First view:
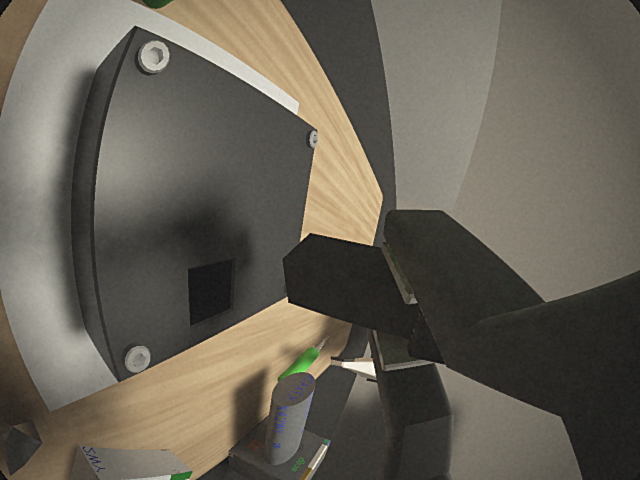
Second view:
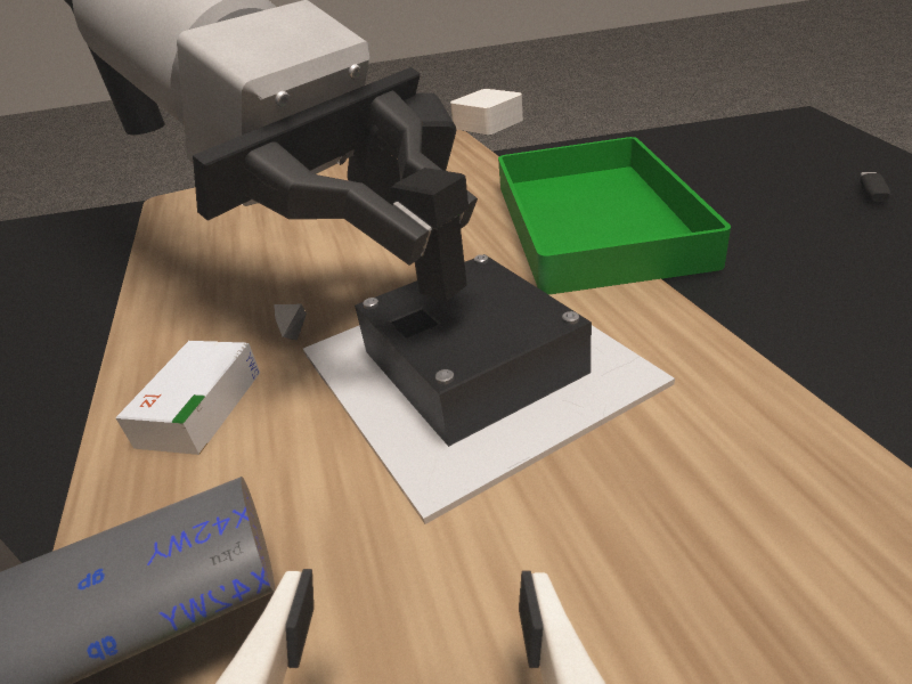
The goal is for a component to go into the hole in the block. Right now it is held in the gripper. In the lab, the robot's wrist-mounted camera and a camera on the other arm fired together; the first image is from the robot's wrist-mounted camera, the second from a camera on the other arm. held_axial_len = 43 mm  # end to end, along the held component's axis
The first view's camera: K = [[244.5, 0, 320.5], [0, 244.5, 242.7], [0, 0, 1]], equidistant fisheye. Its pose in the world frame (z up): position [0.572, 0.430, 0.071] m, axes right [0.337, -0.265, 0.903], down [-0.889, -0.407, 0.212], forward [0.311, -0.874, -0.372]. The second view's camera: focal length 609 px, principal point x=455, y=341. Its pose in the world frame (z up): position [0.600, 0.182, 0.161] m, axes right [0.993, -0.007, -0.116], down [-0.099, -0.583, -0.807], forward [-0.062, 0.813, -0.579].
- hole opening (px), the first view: x=213, y=292
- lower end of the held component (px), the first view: x=299, y=267
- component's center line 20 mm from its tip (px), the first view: x=380, y=288
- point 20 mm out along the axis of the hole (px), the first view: x=279, y=322
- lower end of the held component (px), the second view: x=443, y=289
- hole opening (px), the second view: x=414, y=322
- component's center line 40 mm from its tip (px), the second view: x=429, y=186
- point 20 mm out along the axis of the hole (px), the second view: x=406, y=278
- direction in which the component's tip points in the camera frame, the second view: [0.11, 0.81, 0.58]
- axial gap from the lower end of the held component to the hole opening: 17.0 mm
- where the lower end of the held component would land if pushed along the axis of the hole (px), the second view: x=448, y=326
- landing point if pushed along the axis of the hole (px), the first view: x=246, y=251
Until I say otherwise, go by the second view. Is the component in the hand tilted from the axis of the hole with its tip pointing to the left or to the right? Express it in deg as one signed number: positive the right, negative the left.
-1
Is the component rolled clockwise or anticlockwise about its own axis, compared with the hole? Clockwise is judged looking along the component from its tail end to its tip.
anticlockwise
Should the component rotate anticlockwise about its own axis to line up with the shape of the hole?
no
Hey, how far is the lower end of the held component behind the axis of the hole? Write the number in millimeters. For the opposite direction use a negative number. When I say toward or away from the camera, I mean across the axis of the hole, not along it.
-7.3
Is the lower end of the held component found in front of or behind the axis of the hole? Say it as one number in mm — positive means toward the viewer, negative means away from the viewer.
7.3
